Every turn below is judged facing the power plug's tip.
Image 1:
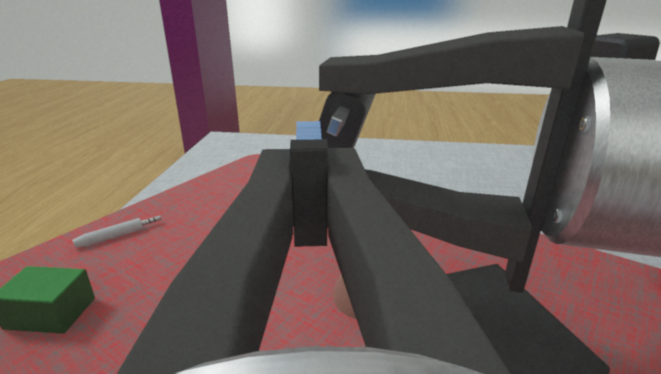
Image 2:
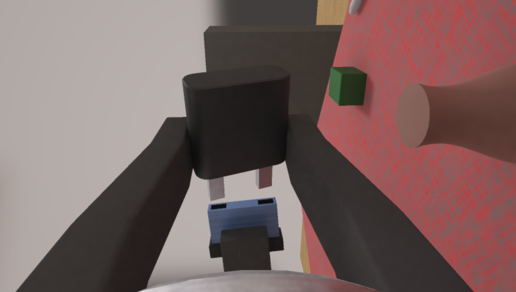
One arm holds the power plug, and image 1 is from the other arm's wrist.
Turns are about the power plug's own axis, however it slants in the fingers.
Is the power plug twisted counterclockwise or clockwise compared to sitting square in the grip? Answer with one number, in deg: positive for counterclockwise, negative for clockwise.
-18

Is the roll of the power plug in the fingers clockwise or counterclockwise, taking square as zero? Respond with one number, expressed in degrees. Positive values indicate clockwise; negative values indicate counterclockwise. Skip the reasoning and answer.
18
